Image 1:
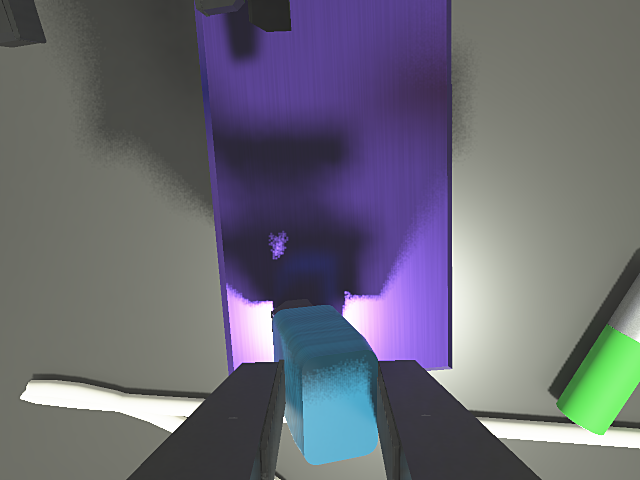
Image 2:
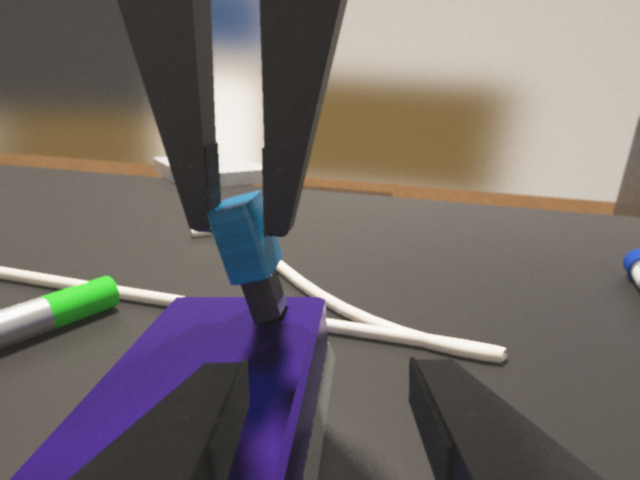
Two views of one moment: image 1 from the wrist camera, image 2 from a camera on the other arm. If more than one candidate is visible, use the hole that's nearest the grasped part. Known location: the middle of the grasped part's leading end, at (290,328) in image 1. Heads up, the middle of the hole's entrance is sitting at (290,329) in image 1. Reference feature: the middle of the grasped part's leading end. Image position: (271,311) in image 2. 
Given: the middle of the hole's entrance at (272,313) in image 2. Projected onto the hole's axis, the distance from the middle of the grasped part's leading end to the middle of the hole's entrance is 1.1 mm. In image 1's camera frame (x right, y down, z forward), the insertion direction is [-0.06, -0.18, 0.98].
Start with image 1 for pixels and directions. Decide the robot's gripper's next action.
Tilt the grasped part's back end 13 degrees left, pivoting on its tip. Move the grasped part 1 mm to the far side. Then push it straight in.
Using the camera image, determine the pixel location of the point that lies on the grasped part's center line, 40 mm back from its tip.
(339,404)
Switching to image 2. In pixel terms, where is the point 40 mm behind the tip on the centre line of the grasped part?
(236,204)
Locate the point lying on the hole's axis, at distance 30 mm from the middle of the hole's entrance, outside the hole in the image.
(264,233)
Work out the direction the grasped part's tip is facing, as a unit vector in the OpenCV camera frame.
[0.27, 0.92, 0.28]
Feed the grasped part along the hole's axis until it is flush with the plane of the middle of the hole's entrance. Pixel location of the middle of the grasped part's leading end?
(272,314)
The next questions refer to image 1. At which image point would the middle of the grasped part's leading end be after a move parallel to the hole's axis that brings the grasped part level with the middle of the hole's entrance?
(290,326)
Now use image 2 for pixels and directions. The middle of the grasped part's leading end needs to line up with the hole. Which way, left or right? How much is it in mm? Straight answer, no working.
0 mm
